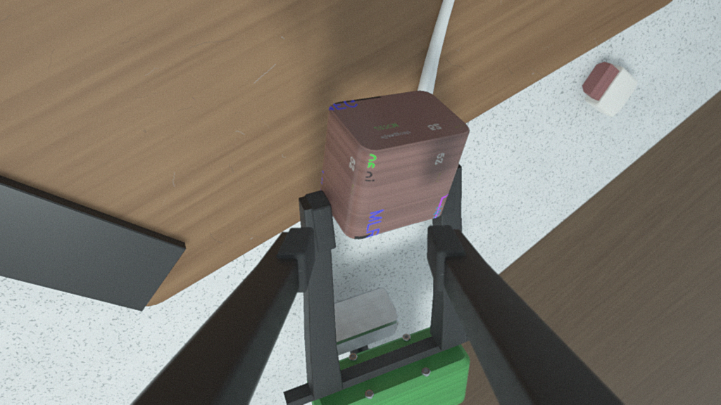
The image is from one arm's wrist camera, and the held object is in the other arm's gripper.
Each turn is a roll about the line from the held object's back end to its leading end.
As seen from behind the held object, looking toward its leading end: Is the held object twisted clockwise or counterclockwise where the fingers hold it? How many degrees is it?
clockwise, 6°

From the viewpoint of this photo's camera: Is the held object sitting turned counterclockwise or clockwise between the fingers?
counterclockwise

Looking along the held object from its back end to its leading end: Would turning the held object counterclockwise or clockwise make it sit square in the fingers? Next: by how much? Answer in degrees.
counterclockwise, 6°

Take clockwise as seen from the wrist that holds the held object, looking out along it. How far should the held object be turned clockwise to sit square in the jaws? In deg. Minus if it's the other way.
-6
